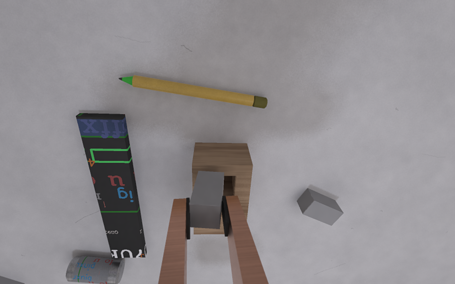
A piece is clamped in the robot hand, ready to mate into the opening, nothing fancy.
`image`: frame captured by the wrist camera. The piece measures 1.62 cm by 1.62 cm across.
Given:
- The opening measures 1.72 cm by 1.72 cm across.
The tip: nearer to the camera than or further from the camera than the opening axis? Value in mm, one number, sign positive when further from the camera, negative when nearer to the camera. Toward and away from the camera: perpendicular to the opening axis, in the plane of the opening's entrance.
-8.7

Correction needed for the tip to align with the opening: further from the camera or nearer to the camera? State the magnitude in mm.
Further, 8.7 mm

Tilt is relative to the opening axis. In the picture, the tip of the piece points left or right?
right

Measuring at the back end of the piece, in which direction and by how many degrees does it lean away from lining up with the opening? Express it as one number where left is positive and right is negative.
+5°

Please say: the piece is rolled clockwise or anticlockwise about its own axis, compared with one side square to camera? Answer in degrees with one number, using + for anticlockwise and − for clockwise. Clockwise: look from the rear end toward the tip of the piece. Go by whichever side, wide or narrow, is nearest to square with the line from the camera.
8

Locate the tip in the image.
(211,181)

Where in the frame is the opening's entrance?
(221,186)

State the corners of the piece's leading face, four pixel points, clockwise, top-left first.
(198,170), (224,172), (223,192), (198,191)

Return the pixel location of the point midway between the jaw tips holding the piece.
(205,203)

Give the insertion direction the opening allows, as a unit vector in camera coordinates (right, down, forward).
[-0.05, -0.46, 0.89]

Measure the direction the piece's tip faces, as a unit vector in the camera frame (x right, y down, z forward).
[0.04, -0.43, 0.90]

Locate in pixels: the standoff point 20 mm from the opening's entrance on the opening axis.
(223,207)

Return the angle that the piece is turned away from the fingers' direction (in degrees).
14 deg

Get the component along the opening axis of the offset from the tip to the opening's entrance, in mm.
5.9 mm

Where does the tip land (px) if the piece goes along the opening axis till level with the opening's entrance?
(211,176)
